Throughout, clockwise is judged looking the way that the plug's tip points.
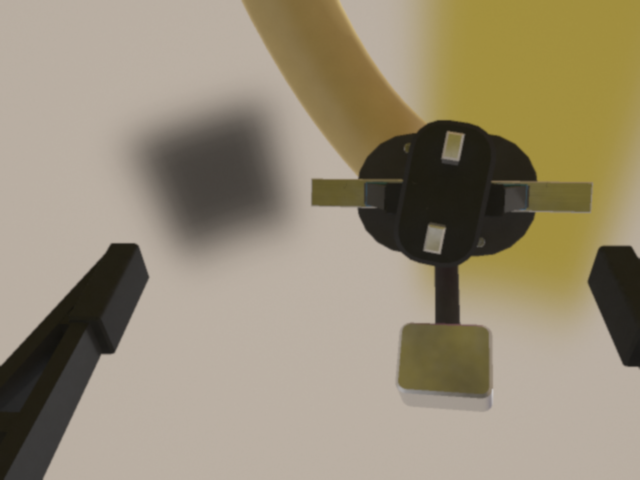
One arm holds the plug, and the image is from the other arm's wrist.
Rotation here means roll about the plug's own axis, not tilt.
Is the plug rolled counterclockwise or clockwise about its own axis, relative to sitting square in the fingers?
Counterclockwise
